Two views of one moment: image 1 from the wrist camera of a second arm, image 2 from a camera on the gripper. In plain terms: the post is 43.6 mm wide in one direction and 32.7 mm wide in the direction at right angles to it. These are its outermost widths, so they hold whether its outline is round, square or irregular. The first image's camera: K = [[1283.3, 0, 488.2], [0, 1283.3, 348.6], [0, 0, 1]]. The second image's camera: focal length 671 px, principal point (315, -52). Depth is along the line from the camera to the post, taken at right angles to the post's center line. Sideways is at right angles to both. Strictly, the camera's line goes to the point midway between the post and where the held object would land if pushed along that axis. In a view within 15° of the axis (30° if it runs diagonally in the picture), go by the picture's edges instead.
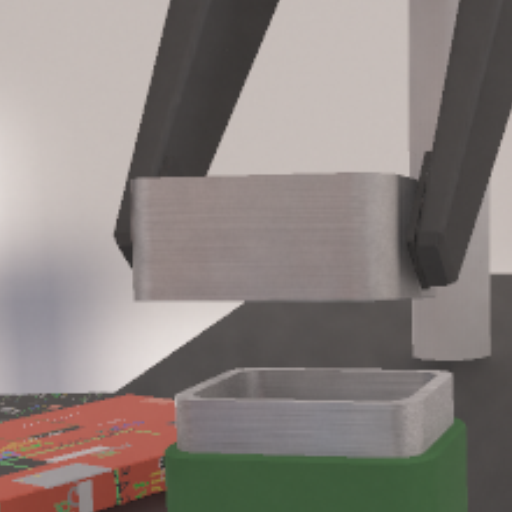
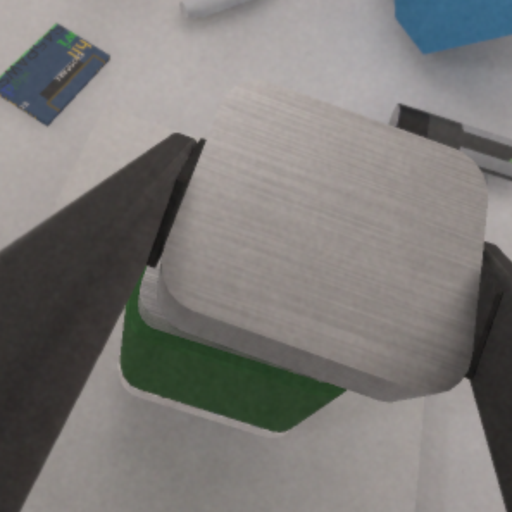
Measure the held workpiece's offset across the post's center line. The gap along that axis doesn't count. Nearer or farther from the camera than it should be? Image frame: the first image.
farther

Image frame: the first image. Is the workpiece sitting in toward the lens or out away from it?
out

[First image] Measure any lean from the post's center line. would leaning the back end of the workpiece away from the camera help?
no

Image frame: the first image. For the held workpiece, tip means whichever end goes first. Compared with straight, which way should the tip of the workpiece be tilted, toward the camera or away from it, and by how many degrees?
Away from the camera, 5°

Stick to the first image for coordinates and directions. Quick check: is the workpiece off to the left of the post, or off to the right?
It's off to the left.

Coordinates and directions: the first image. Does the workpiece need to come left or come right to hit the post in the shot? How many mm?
Right, 4.4 mm

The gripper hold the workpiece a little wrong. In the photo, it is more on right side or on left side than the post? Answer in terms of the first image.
Left side
